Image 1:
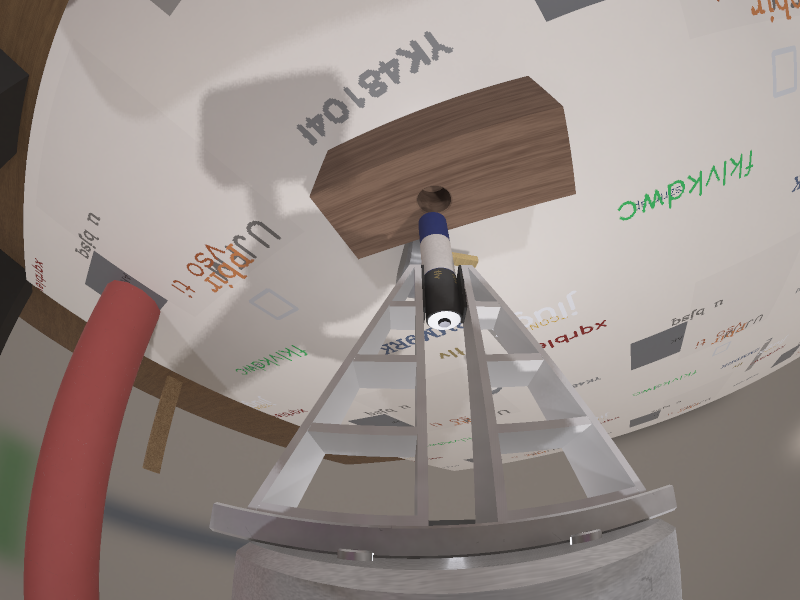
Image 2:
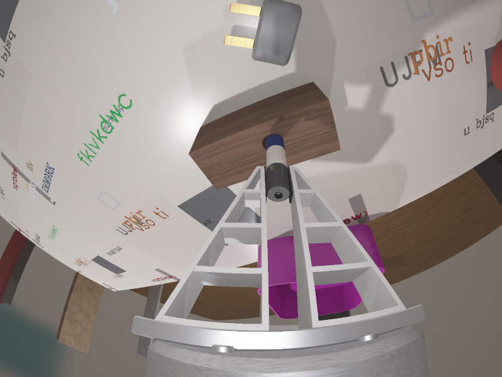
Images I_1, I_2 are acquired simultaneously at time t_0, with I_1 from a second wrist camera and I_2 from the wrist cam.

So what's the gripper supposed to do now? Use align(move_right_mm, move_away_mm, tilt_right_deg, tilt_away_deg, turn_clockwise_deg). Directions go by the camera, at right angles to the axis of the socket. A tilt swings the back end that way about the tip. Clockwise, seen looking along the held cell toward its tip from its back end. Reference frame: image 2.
align(-1.7, 5.4, 2, 0, 0)
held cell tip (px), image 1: (432, 222)
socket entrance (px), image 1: (434, 200)
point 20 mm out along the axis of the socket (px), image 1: (437, 235)
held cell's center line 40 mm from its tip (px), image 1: (443, 309)
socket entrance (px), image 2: (272, 143)
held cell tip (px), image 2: (274, 141)
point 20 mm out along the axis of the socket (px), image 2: (274, 162)
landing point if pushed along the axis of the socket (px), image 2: (274, 135)
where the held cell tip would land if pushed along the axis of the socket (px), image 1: (431, 212)
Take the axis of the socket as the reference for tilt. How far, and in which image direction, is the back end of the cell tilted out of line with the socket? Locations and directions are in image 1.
2° to the right
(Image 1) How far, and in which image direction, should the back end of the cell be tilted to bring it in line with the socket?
2° to the left
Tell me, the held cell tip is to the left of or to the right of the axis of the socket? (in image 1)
left
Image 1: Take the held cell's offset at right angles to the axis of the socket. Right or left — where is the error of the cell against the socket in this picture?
Left
